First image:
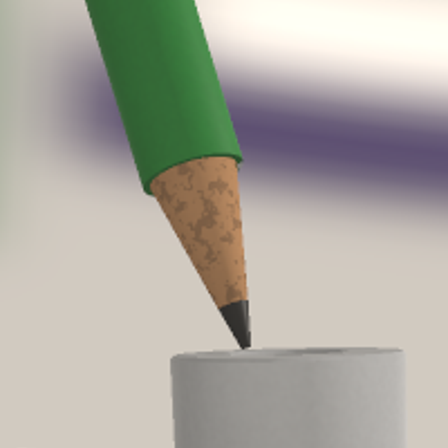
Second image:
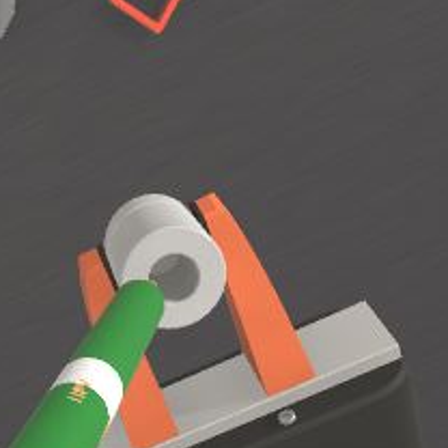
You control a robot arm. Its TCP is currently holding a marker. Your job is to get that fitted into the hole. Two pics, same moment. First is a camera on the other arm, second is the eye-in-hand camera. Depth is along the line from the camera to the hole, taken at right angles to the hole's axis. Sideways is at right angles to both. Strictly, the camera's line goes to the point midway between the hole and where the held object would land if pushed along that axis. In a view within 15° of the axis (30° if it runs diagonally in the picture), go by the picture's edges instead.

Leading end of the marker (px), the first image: [246, 347]
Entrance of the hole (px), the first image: [288, 352]
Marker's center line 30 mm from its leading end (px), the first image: [165, 84]
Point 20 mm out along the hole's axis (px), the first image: [283, 158]
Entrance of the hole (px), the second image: [173, 279]
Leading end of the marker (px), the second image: [152, 281]
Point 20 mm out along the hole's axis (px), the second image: [189, 306]
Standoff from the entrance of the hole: 0.5 mm
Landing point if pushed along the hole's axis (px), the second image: [152, 280]
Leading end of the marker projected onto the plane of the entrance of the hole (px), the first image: [246, 352]

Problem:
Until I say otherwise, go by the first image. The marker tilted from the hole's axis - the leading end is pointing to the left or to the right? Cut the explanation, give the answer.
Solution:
Right

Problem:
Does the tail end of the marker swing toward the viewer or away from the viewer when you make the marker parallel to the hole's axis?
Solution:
Toward

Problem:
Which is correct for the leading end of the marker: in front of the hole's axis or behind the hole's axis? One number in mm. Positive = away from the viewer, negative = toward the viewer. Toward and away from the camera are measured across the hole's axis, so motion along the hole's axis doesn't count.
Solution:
2.1

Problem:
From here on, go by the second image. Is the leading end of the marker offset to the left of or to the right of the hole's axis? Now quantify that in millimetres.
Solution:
Left, 4.4 mm

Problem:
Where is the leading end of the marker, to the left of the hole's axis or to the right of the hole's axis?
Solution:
Left
